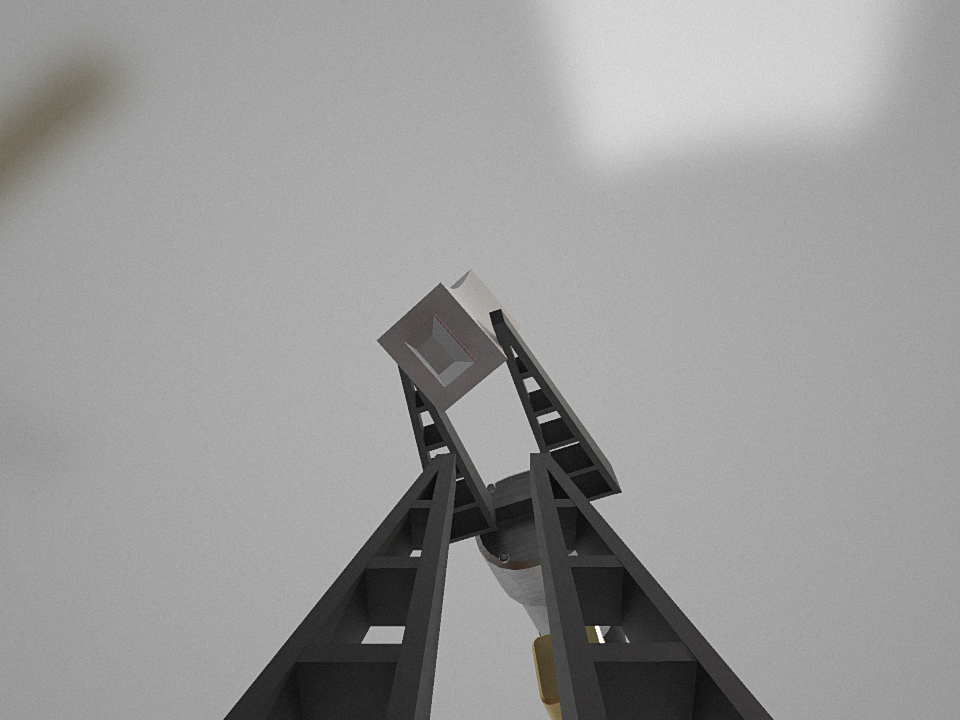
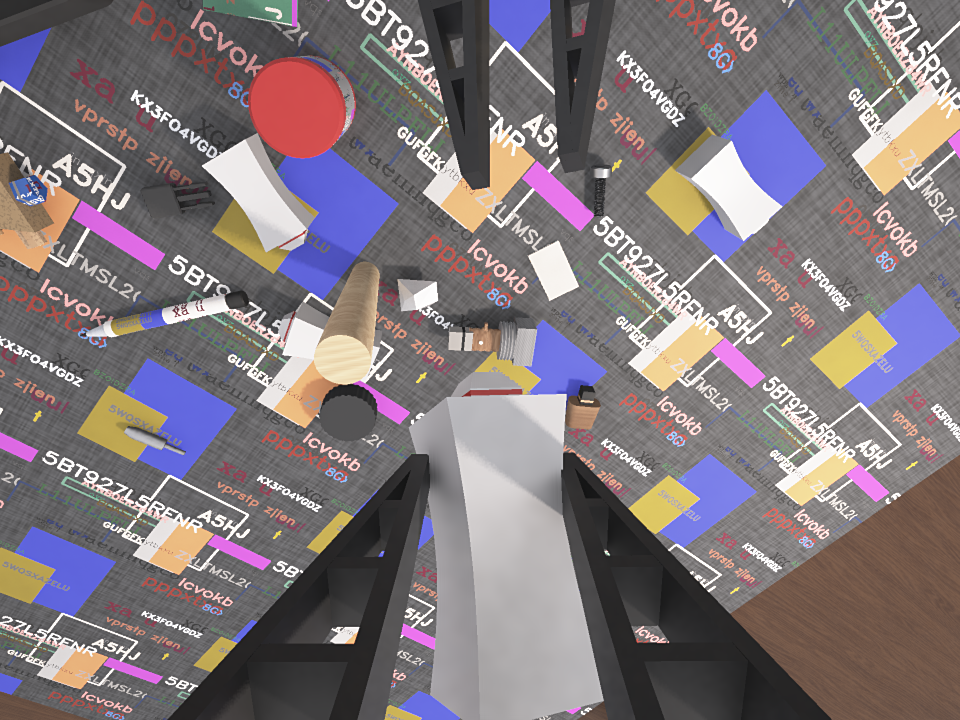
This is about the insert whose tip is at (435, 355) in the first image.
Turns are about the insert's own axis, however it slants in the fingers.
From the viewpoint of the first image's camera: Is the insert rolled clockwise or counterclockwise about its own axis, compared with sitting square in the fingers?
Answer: counterclockwise
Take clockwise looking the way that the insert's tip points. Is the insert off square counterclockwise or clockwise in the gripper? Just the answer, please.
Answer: clockwise
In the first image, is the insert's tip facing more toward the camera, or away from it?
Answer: toward
